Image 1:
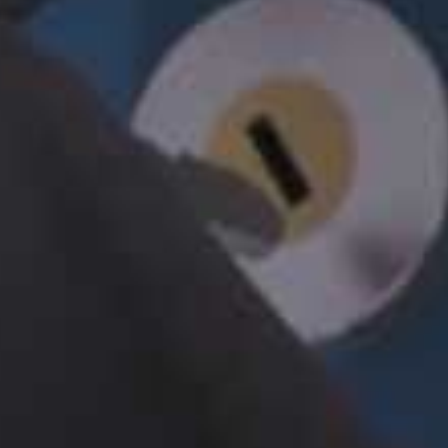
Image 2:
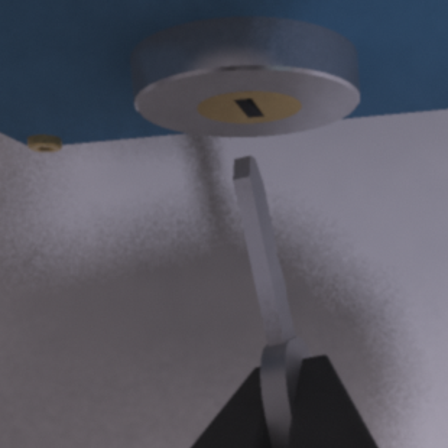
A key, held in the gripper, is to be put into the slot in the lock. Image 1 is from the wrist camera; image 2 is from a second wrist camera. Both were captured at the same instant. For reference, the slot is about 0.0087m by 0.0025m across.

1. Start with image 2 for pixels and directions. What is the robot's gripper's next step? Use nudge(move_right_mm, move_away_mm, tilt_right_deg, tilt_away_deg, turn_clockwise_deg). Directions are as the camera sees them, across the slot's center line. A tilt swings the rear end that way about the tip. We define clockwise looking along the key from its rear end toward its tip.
nudge(1.2, 7.9, -8, -2, 2)
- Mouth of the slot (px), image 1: [278, 160]
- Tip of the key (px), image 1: [268, 219]
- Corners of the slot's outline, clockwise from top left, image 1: [243, 128], [265, 111], [313, 193], [290, 211]
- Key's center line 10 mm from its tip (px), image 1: [191, 193]
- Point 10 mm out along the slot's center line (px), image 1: [219, 131]
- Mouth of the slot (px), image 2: [249, 108]
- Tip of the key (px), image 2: [244, 158]
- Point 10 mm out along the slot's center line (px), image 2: [255, 182]
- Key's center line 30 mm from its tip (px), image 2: [292, 384]
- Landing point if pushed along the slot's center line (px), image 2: [239, 89]
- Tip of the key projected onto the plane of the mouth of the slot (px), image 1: [318, 241]
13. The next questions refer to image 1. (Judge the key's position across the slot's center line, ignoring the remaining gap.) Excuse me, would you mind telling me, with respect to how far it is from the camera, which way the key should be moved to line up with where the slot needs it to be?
Farther from the camera
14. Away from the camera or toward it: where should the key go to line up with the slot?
Away from it
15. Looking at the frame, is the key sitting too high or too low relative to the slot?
Too low
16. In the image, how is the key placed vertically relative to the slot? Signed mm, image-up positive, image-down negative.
-4.6 mm
